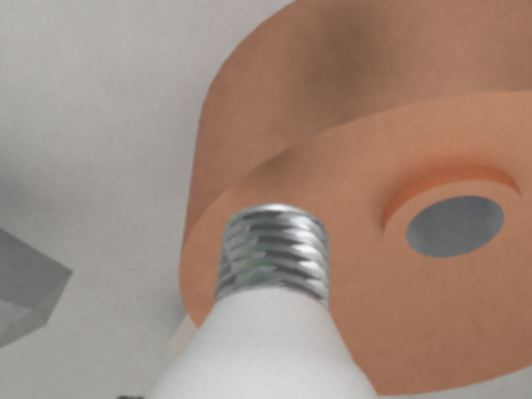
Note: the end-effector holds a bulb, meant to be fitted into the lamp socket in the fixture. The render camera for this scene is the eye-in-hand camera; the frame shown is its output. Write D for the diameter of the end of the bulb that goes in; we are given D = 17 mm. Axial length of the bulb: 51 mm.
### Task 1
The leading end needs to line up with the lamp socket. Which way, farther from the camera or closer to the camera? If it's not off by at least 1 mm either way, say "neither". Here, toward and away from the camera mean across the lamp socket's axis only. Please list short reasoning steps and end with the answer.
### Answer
Leading end at (276, 233), lamp socket at (455, 228)
Gap along the axis ≈ 5.9 mm
Pushed straight in, it lands at (276, 206)
Its miss has a component of 45.2 px closer to the camera
Scale that way ≈ 3.6 px/mm
Offset = 45.2 / 3.6 = 12.6 mm
So: Farther

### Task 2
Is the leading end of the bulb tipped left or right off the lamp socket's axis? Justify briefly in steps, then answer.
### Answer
Leading end at (276, 233)
20 mm back along its center line: (269, 338)
If it were straight, that would be at (275, 338)
The difference has a component of 5.6 px left
At about 7.18 px/mm, that's 5.6 / 7.18 = 0.8 mm
Its rear end leans asin(0.8 / 20) = 2° that way, so its leading end points right
So: Right

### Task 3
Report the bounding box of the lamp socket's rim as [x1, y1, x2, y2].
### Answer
[405, 195, 504, 257]

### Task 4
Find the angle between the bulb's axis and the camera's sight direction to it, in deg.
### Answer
51°

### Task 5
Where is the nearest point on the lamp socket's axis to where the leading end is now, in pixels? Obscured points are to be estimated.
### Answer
(461, 253)
